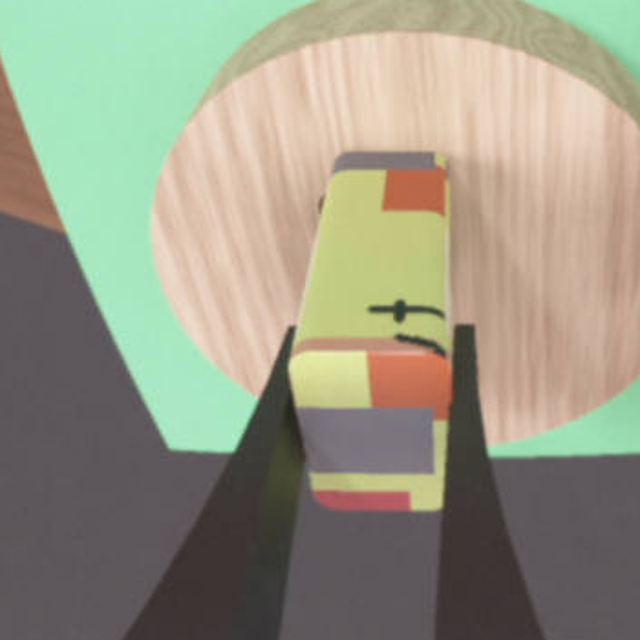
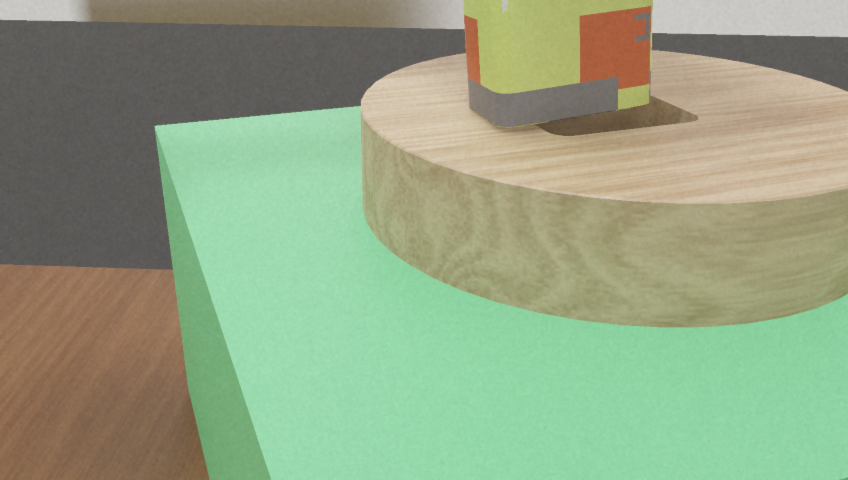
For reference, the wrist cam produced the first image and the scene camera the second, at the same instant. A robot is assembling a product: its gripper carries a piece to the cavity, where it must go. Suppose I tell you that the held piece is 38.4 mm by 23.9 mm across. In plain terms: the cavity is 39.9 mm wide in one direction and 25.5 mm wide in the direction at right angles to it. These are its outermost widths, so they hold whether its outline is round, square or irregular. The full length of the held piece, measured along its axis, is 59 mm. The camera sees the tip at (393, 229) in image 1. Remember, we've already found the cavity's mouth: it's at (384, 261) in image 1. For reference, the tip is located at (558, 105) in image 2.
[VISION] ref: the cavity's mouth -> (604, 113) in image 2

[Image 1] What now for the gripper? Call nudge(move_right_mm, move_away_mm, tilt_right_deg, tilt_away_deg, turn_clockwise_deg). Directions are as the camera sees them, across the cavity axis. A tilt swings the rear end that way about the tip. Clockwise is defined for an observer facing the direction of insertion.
nudge(-0.7, 11.3, -2, 5, -4)
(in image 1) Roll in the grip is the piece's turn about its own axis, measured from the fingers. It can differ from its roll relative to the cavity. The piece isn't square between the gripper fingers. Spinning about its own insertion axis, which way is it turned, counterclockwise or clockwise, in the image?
clockwise
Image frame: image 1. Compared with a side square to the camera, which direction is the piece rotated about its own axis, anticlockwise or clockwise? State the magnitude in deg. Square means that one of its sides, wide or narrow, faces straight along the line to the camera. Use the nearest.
Anticlockwise, 6 degrees
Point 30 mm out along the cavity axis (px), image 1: (368, 360)
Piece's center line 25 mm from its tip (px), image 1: (386, 304)
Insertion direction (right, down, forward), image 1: [0.00, -0.64, 0.77]
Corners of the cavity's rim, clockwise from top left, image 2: (505, 106), (644, 92), (707, 120), (556, 137)
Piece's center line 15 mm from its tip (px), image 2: (556, 41)
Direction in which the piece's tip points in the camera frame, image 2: [0.08, 0.91, 0.40]
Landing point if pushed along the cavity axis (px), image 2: (557, 113)
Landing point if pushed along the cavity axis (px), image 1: (394, 223)
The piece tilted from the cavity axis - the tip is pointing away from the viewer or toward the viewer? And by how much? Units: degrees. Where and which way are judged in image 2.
Toward, 1 degree
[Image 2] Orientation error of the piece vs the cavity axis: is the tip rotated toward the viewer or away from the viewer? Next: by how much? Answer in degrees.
Toward, 1 degree
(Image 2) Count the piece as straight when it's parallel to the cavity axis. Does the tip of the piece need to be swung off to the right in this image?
No.
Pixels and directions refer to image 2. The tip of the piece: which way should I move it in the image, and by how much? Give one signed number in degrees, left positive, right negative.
5°
